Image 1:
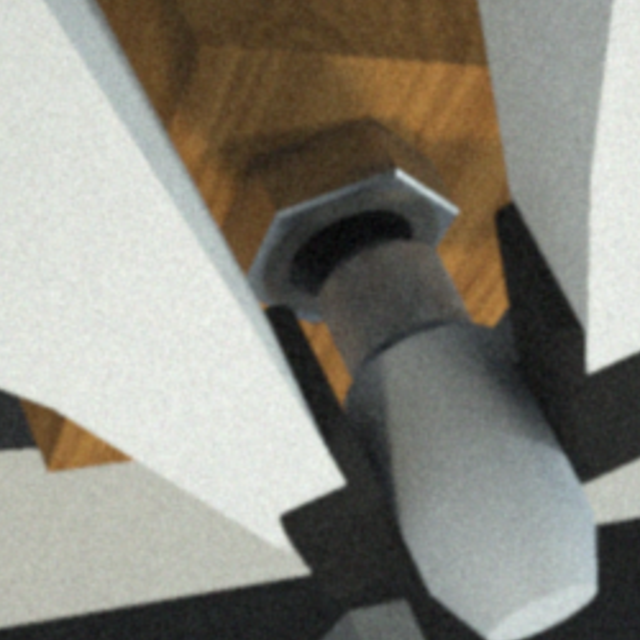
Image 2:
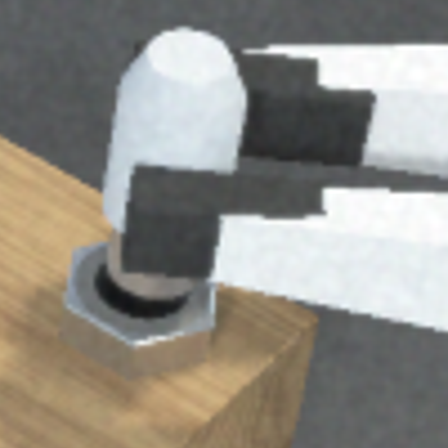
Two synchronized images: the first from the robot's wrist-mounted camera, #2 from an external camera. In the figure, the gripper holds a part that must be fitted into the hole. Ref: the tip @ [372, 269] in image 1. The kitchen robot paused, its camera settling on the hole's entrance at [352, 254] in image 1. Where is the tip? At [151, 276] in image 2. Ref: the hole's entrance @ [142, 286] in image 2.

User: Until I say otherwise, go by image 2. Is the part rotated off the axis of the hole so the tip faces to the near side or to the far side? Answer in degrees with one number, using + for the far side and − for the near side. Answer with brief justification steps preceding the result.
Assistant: Tip at [151, 276]
30 mm back along its center line: [178, 123]
If it were straight, that would be at [178, 123]
The difference has a component of 0.0 px to the far side
At about 4.51 px/mm, that's 0.0 / 4.51 = 0.0 mm
Its rear end leans asin(0.0 / 30) = 0° that way
So: 0
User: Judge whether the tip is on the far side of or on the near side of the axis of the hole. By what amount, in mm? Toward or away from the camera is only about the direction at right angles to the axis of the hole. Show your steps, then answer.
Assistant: Image 2: tip at [151, 276], hole at [142, 286]
Image 1: tip at [372, 269], hole at [352, 254]
Let g be the gap along the axis, d the offset away from image 2's camera, and s the offset to the right in image 2
s ≈ 1.2 mm
In image 2 it looks 1.7 mm out along the axis: 0.74 g + 0.68 d = 1.7
In image 1 it looks 1.2 mm across the axis (right is positive): -0.99 d + 0.15 s = 1.2
Solving: g = 3.2 mm, d = -1.0 mm
So: 1.0 mm to the near side
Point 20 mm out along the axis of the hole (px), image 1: [426, 406]
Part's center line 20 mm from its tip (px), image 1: [449, 424]
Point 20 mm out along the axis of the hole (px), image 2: [158, 186]
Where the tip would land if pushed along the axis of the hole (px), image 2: [149, 292]
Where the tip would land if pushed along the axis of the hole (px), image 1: [360, 244]
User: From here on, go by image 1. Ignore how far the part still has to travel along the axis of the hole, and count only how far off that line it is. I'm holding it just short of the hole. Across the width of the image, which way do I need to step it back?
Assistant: To the left.
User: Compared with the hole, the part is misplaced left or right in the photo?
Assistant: Right
